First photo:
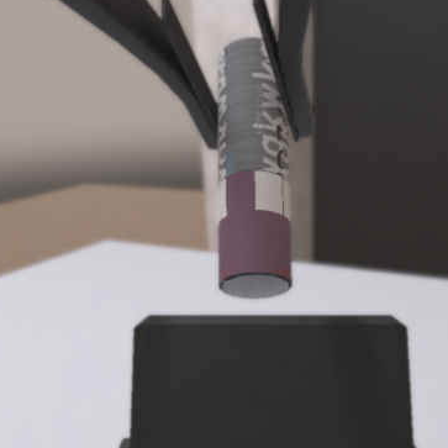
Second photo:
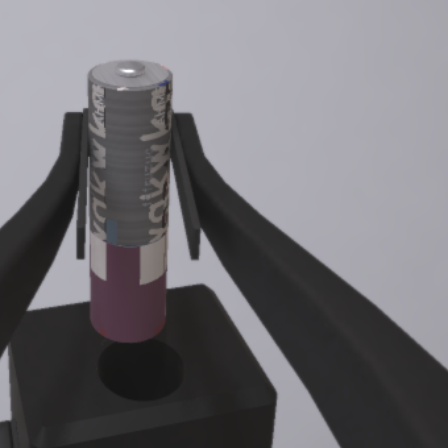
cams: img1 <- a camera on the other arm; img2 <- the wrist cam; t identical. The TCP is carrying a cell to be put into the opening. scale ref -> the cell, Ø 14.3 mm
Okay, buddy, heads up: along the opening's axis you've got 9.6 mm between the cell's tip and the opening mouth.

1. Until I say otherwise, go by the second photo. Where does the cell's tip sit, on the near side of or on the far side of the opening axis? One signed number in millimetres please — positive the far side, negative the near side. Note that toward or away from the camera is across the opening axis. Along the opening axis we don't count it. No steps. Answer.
2.0
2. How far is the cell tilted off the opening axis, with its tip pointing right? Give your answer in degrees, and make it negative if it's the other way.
0
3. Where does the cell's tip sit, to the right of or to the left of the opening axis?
left
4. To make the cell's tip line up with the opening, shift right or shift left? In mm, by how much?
2.7 mm right
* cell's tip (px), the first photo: (255, 287)
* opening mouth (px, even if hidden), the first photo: (266, 331)
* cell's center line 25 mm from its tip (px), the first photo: (253, 169)
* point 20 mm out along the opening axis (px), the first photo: (265, 231)
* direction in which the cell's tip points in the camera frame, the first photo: [0.01, 0.98, -0.21]
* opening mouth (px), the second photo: (140, 367)
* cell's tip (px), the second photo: (127, 318)
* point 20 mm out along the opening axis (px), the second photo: (143, 279)
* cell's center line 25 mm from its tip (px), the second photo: (128, 203)
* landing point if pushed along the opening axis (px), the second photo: (127, 358)
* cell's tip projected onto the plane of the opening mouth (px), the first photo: (255, 335)
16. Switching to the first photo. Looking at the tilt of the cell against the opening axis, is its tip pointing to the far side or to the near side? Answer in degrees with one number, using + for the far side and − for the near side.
0
